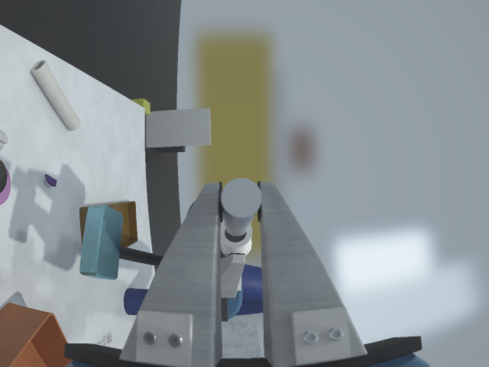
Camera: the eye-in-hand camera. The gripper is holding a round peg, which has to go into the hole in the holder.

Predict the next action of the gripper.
Tilt the round peg's back end 9 degrees farther from the camera, pivoting on its tip. Move the round peg 0.9 mm left and 1.9 mm closer to the camera. Then slide it straight in.
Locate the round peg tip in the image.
[236, 224]
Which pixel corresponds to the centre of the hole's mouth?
[235, 231]
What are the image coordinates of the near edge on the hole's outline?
[235, 242]
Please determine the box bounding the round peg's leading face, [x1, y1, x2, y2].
[224, 212, 248, 236]
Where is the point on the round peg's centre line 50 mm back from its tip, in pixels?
[239, 208]
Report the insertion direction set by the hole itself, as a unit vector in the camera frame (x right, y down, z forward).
[-0.04, 0.43, 0.90]
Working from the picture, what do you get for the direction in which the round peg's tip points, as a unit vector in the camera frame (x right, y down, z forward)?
[-0.06, 0.29, 0.96]
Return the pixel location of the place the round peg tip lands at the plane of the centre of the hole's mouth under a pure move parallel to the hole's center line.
[236, 228]
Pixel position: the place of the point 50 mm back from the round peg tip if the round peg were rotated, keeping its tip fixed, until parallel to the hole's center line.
[236, 193]
